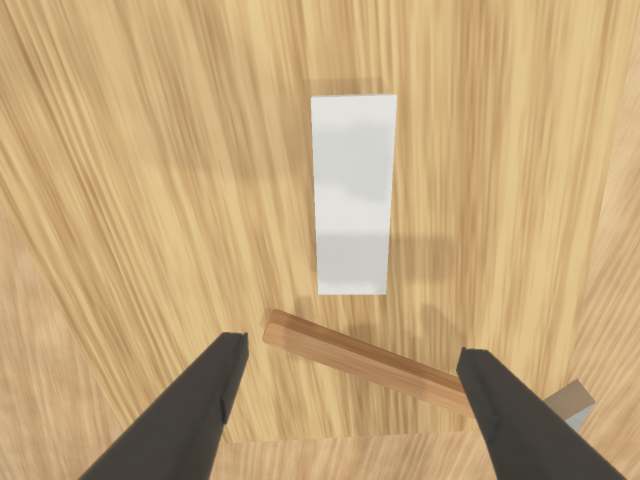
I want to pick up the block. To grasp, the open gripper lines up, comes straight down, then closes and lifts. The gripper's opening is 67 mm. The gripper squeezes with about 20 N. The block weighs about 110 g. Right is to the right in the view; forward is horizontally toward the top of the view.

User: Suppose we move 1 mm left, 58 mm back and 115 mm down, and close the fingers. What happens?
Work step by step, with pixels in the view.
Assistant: Open fingertips: [293, 296] and [390, 303]
Their height above the table: 11 mm
Way in: clear.
Between the pads: nothing. They close 8 mm to the side of it.
Answer: The fingers miss it, and close on air.
